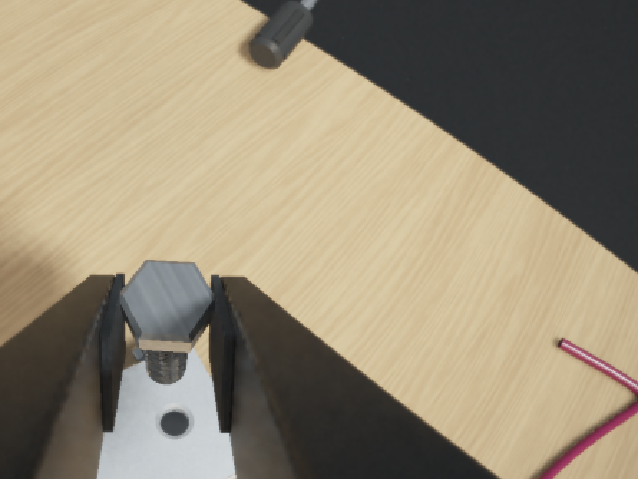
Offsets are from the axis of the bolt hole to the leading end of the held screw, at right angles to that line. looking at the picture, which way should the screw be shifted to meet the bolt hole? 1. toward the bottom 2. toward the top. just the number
2

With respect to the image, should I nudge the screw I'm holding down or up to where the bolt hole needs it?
up

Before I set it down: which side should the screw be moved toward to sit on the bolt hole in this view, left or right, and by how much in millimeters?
Right, 3.5 millimeters
